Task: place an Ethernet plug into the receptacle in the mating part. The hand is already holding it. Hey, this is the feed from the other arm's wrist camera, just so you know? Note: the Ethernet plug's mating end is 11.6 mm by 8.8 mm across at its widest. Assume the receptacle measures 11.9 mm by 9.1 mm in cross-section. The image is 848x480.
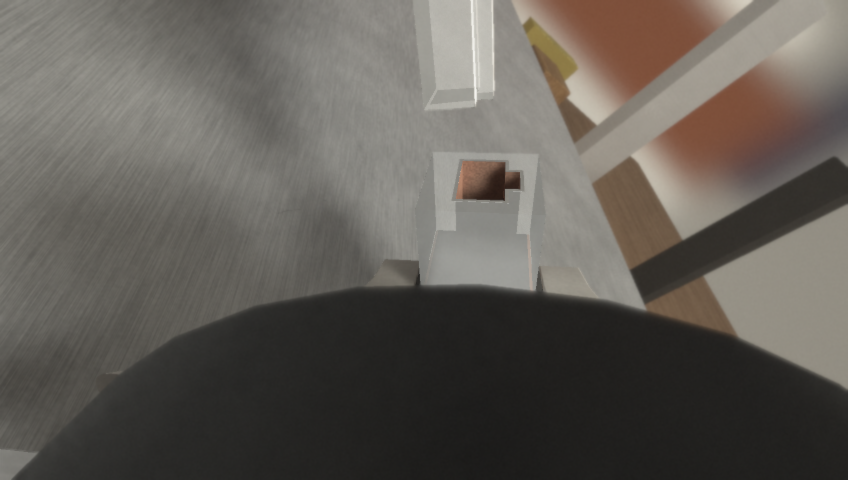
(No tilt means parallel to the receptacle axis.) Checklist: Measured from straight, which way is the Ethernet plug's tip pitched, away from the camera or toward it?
The tip is pitched 4.9° toward the camera.
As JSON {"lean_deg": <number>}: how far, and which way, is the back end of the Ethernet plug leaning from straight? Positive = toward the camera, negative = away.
{"lean_deg": -4.9}
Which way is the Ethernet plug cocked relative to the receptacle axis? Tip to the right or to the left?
Right
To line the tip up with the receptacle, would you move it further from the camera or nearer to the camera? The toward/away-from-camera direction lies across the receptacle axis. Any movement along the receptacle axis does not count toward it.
Nearer
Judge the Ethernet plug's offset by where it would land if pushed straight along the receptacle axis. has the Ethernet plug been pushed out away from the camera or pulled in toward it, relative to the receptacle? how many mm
pushed out away from the camera, 1.8 mm
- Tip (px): [454, 98]
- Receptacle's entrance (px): [482, 179]
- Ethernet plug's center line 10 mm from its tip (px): [448, 18]
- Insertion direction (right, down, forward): [0.05, 0.80, 0.60]
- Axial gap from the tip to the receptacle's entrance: 11.8 mm
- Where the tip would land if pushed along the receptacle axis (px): [454, 174]
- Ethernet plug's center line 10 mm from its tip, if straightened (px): [453, 19]
